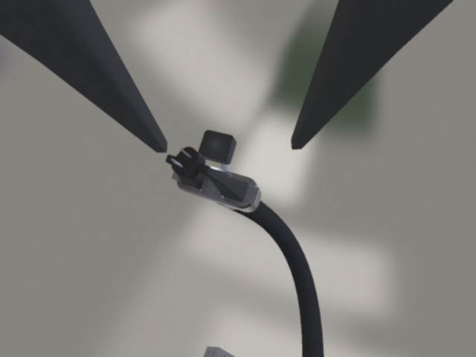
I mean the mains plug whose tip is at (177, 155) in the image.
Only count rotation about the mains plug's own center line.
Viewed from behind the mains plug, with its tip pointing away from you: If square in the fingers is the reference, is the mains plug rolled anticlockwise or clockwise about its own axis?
Anticlockwise

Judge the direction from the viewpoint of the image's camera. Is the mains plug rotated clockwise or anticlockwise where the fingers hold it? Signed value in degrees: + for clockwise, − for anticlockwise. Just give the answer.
23

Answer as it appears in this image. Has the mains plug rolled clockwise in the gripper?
Yes
